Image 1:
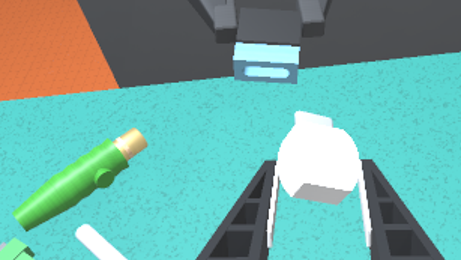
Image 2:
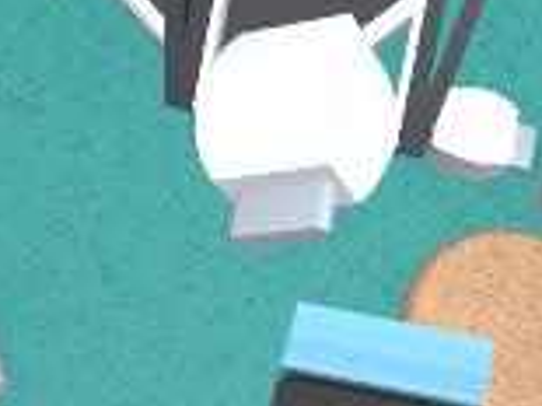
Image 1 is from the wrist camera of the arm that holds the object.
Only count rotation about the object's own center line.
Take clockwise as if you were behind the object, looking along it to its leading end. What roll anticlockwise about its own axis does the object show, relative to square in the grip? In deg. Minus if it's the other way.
-27

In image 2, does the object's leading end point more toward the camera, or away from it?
toward

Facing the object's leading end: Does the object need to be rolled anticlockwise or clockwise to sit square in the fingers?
clockwise
